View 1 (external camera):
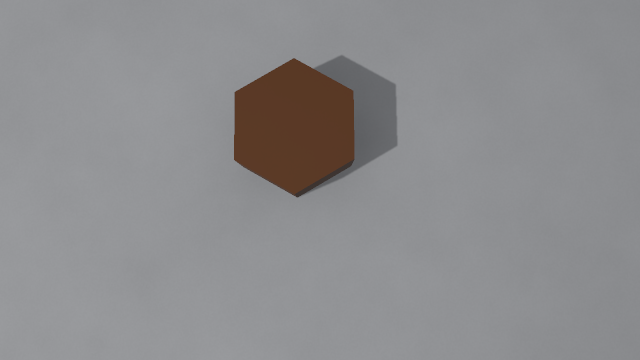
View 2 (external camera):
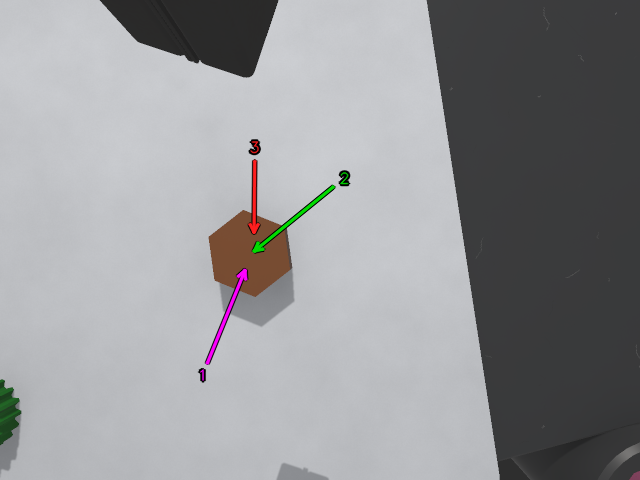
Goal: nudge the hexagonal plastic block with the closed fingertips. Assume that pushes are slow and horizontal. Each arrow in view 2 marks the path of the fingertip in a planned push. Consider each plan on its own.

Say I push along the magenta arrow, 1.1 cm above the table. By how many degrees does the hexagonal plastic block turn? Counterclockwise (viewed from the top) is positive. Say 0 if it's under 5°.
0

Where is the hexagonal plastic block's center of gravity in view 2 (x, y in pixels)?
(252, 253)

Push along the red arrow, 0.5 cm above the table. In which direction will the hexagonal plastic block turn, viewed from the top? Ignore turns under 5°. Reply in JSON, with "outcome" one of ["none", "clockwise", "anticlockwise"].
{"outcome": "none"}
